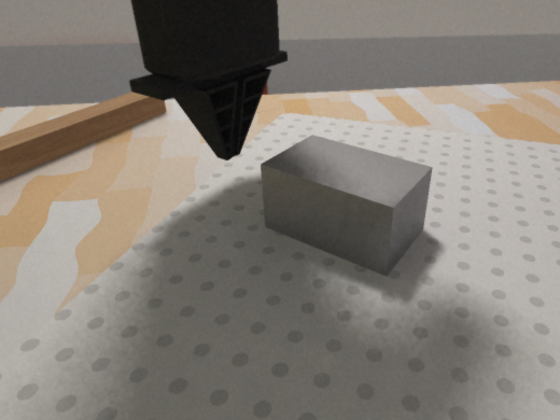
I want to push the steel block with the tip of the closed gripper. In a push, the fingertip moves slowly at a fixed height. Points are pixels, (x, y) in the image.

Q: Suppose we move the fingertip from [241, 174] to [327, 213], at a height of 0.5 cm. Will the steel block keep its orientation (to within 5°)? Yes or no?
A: Yes
